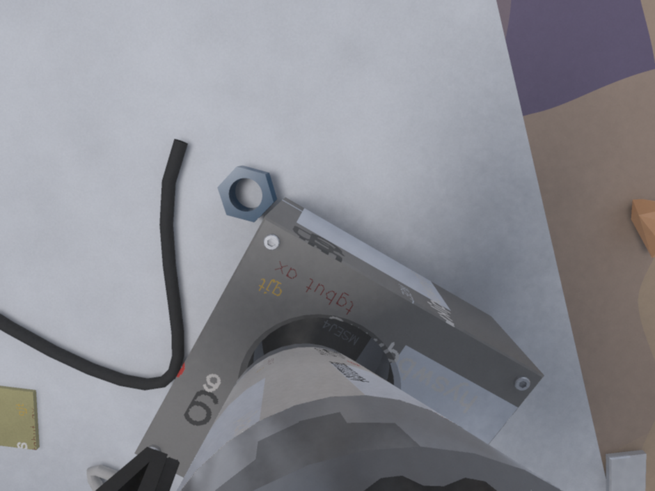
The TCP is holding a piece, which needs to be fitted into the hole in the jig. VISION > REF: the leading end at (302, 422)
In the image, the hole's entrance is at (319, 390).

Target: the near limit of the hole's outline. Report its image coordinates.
(326, 320)
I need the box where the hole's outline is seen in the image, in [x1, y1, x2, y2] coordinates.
[244, 320, 394, 454]
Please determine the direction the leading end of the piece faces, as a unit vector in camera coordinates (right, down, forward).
[-0.13, 0.16, 0.98]
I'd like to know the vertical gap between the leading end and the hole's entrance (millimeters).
9 mm
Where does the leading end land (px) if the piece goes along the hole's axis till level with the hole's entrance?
(305, 404)
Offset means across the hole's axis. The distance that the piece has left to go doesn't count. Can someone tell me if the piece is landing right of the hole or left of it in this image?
It's landing left of it.
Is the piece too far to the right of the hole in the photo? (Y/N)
N
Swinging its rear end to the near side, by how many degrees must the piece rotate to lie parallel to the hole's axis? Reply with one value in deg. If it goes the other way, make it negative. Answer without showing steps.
-24
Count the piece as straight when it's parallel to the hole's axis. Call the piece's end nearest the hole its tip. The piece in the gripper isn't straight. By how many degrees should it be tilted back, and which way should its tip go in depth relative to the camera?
24°, tip toward the camera
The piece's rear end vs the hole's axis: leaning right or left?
right
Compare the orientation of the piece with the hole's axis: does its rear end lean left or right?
right
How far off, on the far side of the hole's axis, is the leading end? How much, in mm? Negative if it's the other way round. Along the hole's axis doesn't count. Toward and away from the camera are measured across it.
+6
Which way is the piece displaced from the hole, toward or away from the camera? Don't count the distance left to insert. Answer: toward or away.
away
